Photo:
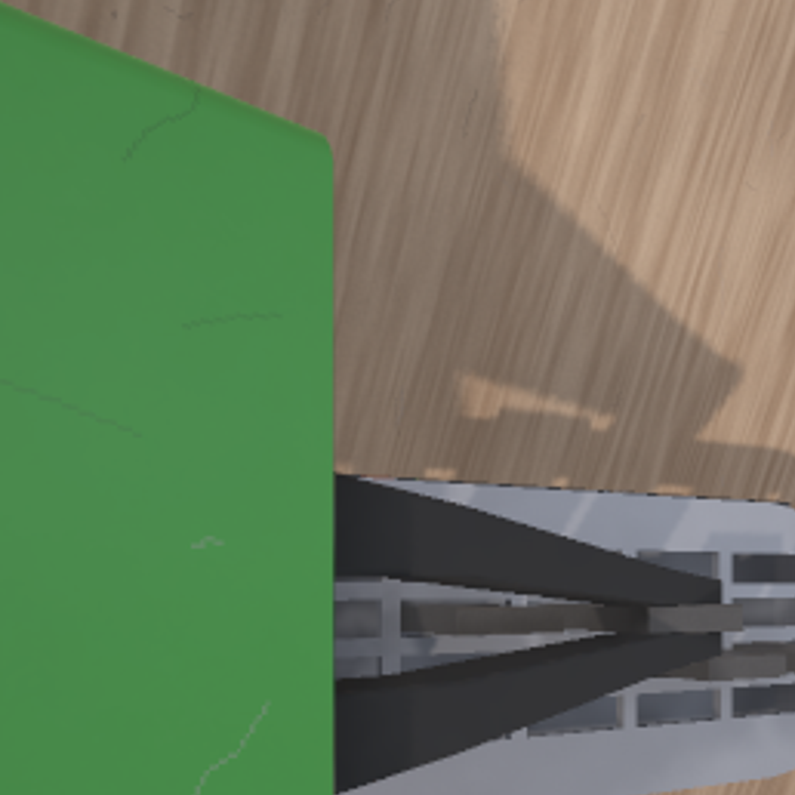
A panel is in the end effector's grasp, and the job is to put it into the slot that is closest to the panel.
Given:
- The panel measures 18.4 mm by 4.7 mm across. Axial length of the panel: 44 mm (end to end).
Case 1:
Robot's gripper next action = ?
It's lined up and straight, so push it straight in.
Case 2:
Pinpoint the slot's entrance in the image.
(576, 615)
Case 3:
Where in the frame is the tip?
(581, 615)
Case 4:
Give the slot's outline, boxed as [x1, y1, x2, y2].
[527, 598, 623, 634]
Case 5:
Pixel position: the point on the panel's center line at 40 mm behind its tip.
(685, 618)
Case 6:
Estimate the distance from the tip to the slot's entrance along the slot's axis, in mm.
2.1 mm
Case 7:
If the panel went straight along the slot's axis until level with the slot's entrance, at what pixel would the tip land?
(577, 615)
